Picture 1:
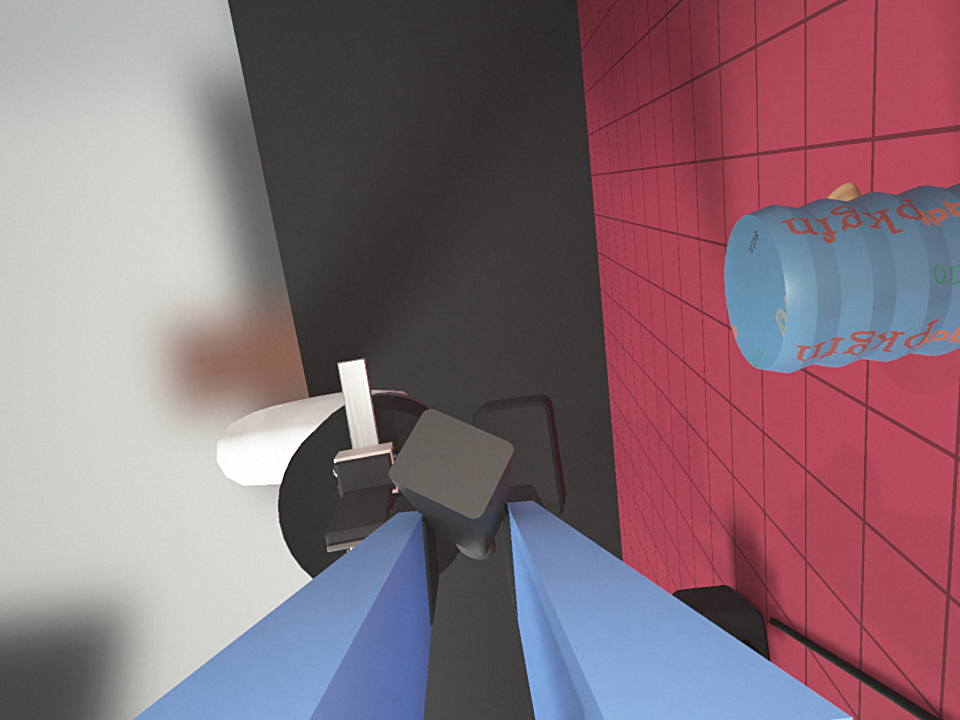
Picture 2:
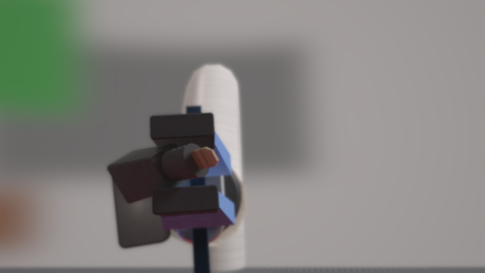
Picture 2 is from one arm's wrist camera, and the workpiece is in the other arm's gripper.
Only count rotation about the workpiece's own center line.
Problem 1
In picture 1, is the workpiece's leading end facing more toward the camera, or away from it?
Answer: Away
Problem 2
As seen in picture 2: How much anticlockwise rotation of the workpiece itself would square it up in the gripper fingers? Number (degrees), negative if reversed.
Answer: -31
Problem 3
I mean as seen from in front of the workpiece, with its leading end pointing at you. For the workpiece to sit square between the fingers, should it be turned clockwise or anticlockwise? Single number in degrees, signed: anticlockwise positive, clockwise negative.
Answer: -31
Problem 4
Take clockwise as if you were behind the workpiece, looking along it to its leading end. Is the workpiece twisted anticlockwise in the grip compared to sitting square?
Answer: No
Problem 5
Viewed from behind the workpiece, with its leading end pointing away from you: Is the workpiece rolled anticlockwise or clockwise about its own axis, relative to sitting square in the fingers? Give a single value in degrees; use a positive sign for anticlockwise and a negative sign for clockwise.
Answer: -31
